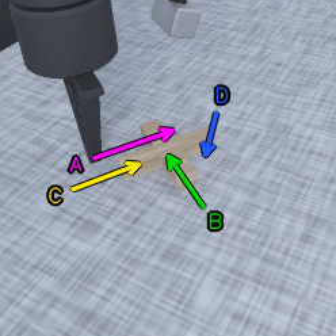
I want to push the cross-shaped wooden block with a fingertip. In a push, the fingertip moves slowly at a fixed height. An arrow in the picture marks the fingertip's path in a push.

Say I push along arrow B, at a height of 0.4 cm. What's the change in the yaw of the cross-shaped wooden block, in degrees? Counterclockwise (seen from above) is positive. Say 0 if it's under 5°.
0
